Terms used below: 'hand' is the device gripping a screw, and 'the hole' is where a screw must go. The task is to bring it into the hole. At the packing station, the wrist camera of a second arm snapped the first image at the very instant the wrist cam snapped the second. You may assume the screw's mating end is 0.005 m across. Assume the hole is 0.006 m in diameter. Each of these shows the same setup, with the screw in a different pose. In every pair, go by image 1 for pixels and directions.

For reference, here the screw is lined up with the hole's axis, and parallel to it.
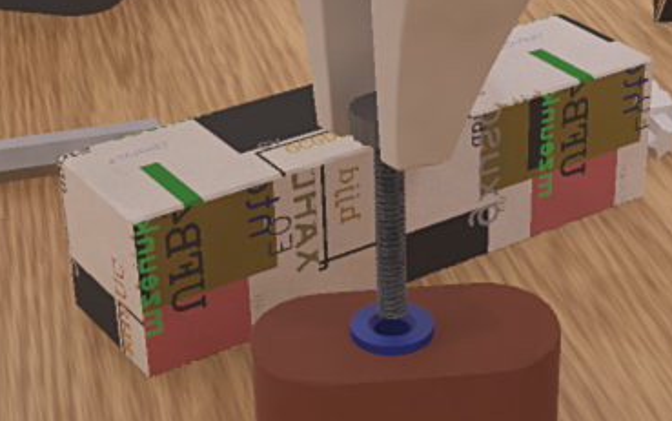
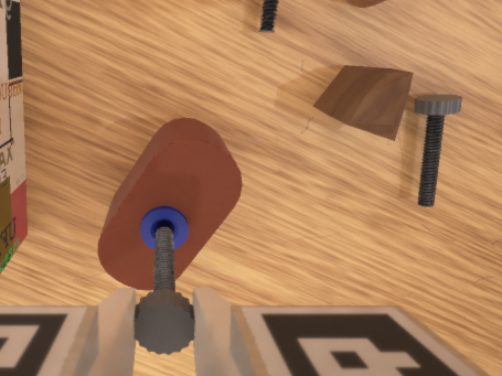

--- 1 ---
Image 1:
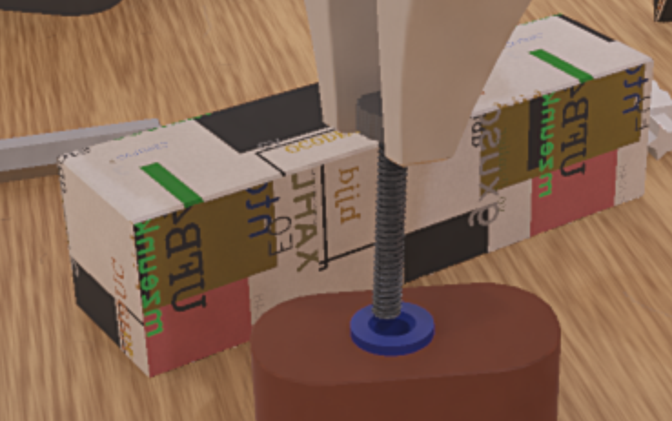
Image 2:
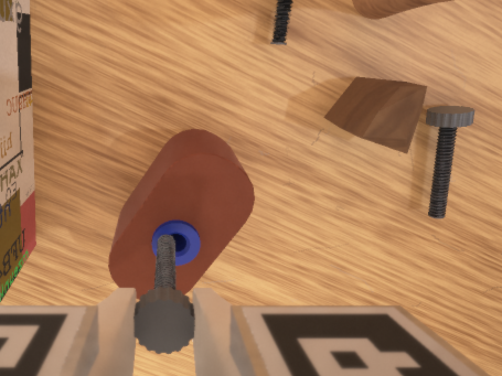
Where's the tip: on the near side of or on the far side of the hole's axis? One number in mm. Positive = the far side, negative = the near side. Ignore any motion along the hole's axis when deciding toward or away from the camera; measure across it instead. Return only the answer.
2.8
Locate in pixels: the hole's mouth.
(392,323)
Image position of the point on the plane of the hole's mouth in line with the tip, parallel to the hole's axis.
(386,314)

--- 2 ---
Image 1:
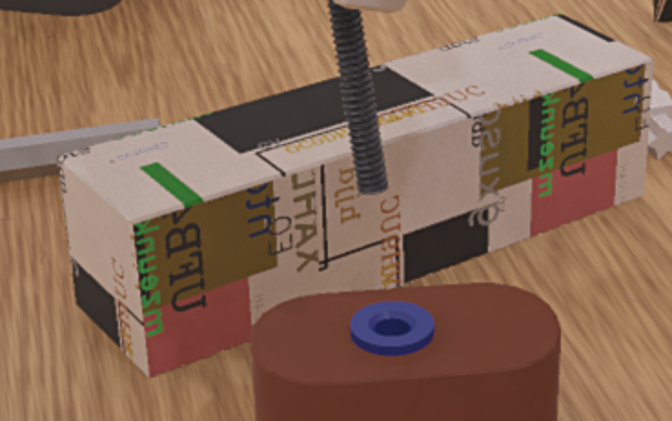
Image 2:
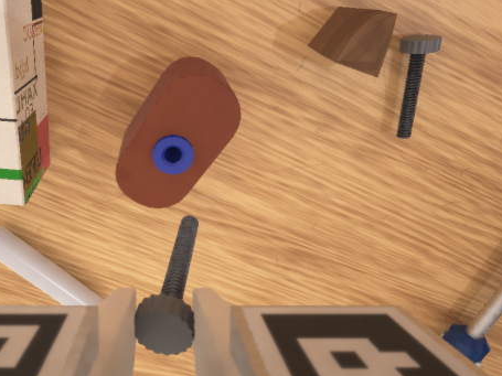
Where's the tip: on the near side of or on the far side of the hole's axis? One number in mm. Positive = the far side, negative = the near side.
-7.2
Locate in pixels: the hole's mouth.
(392,323)
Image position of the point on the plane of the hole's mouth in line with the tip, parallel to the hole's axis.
(377,348)

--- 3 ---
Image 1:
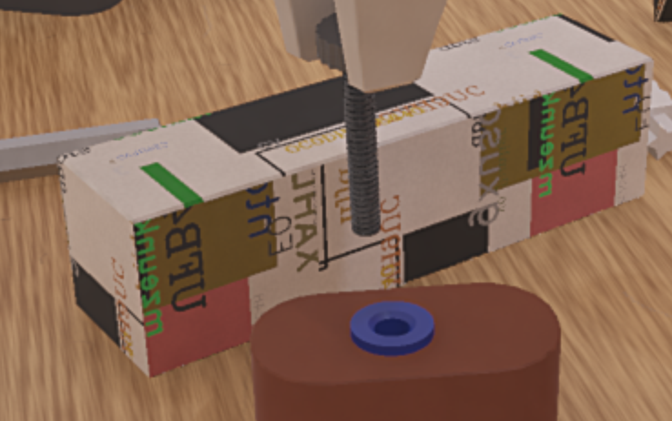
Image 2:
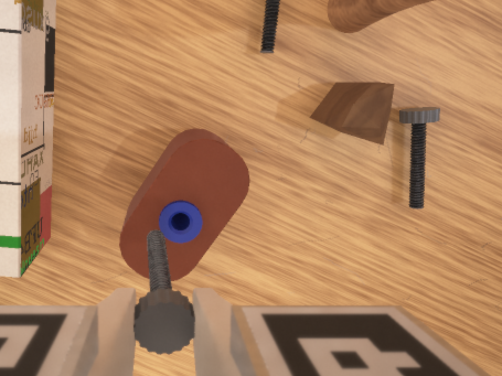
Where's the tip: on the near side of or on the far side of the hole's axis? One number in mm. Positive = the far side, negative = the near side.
6.6
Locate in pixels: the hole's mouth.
(392,323)
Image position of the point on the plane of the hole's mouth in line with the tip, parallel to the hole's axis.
(368,302)

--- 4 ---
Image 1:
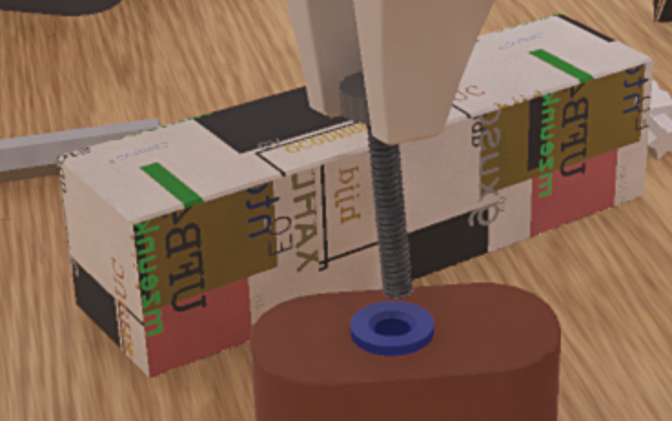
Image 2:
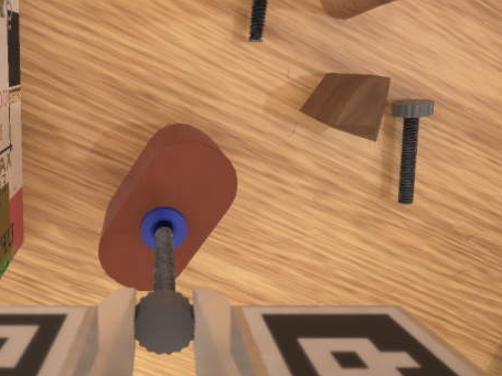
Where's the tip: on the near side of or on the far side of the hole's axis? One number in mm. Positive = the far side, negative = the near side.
1.1
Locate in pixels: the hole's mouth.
(392,323)
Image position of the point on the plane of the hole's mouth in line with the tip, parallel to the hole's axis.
(398,319)

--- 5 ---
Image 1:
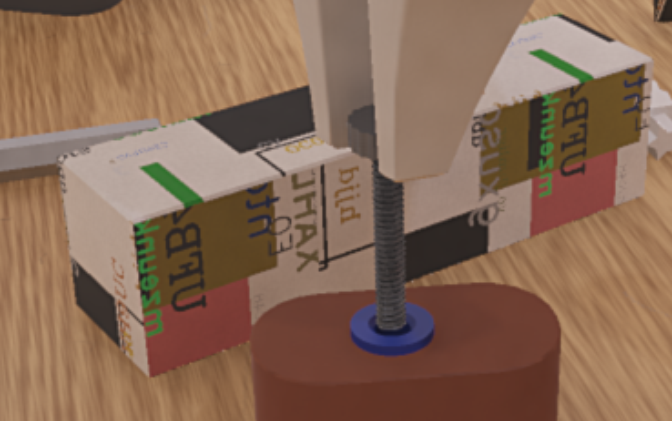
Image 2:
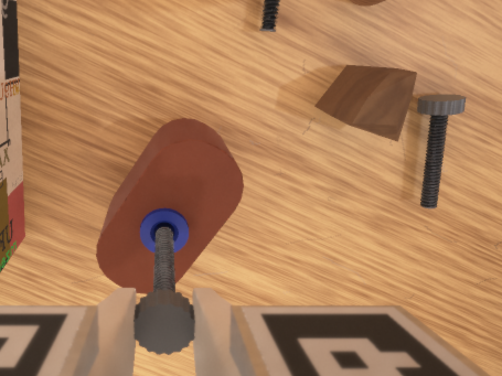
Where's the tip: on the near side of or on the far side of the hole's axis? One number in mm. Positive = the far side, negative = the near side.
-0.1
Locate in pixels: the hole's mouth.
(392,323)
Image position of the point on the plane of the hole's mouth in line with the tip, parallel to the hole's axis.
(391,323)
